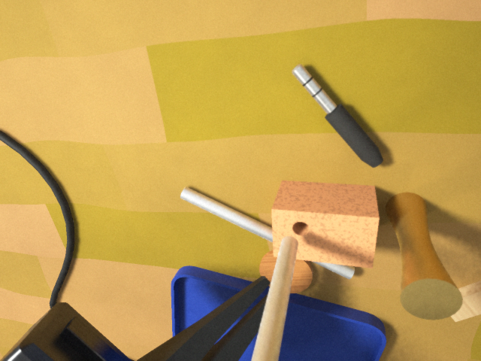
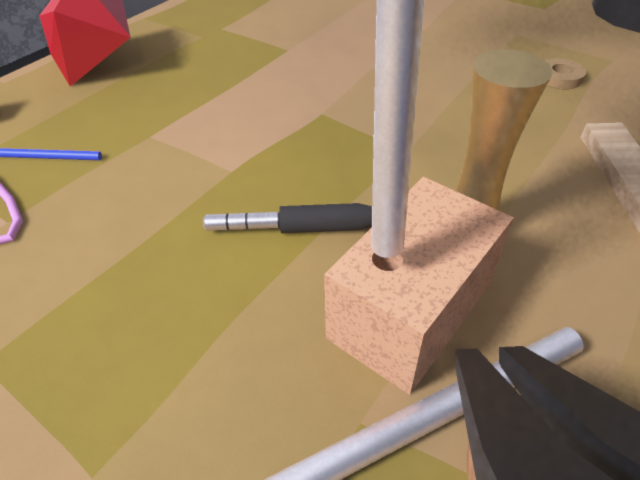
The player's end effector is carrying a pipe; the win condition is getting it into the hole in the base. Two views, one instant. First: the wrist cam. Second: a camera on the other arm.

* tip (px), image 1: (289, 243)
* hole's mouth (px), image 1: (300, 228)
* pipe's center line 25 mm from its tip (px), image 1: (283, 274)
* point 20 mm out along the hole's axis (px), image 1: (296, 252)
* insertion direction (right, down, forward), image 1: [0.27, -0.46, 0.85]
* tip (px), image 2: (387, 246)
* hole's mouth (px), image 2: (387, 259)
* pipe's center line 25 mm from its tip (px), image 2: (391, 170)
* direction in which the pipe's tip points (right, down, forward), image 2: [0.05, 0.72, 0.69]
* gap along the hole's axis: 11 mm
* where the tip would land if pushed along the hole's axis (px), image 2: (384, 271)
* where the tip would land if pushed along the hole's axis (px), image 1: (292, 231)
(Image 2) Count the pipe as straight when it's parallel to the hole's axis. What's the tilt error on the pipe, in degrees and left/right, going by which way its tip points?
2° right
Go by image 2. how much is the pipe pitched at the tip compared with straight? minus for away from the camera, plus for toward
+3°
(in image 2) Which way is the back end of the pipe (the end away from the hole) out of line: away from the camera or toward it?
Away from the camera
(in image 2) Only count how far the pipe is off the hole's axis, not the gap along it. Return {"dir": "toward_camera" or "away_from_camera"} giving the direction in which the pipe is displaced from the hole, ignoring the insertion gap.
{"dir": "toward_camera"}
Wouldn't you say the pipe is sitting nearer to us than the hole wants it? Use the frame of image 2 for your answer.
Yes
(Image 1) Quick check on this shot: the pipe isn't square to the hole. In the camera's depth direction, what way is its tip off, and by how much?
Away from the camera, 4°
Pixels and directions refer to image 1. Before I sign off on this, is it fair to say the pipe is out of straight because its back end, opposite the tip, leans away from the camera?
No
